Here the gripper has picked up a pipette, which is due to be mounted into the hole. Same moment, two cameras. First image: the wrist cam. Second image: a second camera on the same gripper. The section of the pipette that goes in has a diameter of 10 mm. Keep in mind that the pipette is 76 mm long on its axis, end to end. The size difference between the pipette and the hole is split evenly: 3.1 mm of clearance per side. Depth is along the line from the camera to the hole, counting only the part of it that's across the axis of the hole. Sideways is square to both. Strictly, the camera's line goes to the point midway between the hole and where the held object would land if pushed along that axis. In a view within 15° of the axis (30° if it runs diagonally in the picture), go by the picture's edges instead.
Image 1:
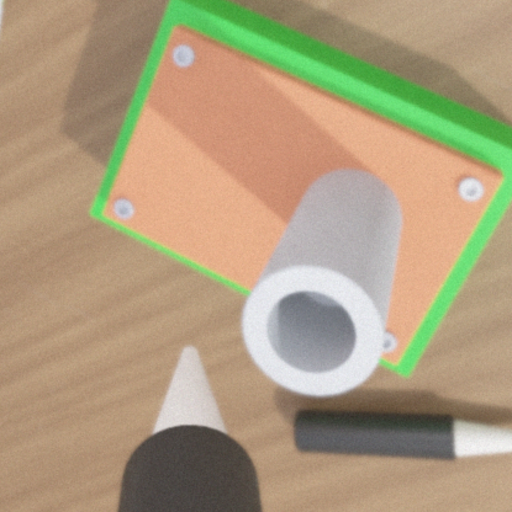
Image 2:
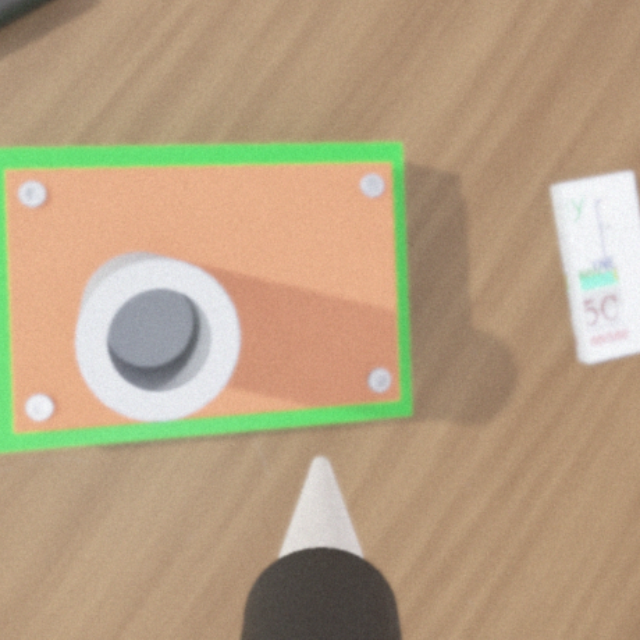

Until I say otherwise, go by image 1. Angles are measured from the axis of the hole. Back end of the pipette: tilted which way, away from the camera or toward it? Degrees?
Toward the camera, 10°
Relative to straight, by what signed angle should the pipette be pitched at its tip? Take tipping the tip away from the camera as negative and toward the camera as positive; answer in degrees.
+10°
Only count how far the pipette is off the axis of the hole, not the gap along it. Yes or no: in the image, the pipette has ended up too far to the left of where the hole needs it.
Yes
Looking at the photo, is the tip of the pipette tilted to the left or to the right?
To the left.
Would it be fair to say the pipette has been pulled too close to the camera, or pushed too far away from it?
pulled
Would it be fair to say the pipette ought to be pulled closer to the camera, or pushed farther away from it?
pushed
